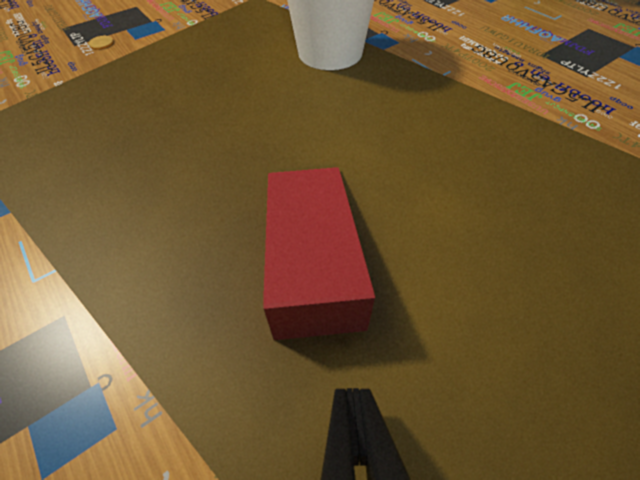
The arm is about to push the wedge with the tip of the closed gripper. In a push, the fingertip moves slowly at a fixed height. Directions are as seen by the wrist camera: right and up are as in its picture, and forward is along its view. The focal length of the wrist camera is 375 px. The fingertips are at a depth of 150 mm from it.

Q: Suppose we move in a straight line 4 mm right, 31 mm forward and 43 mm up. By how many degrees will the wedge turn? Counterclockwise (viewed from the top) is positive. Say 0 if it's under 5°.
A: 10
